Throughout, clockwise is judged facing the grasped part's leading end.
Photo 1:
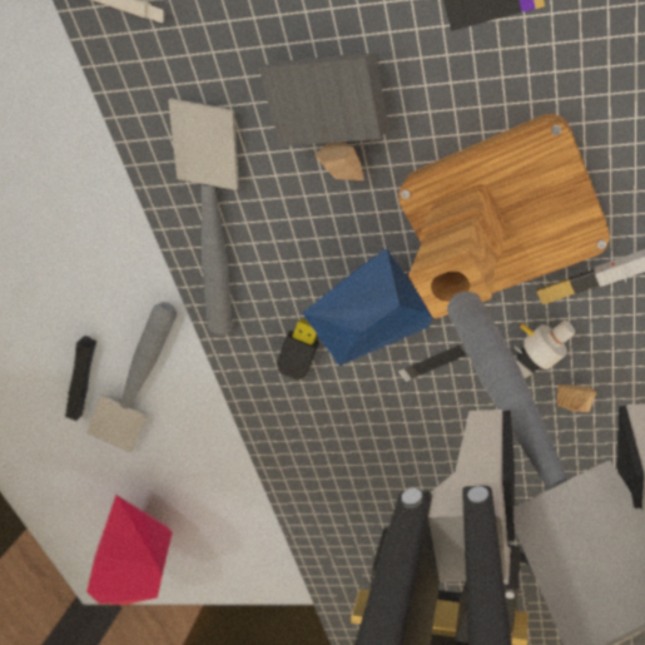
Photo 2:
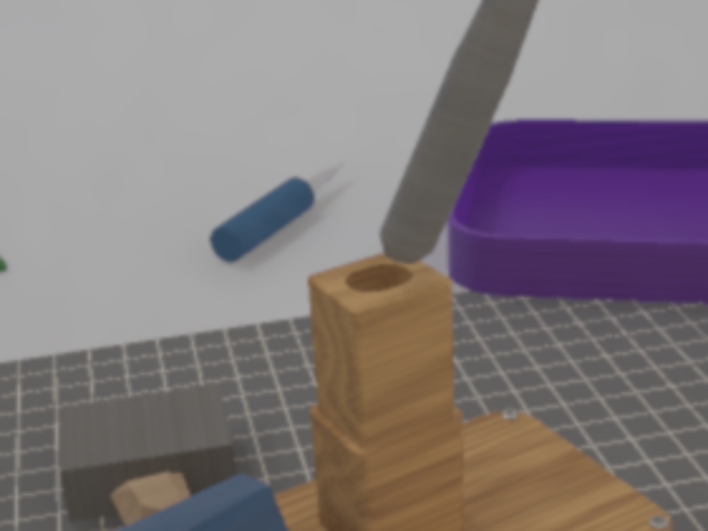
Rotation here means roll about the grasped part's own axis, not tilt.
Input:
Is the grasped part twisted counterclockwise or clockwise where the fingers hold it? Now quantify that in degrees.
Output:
Clockwise, 12°

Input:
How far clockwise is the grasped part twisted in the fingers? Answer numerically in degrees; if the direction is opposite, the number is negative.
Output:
12
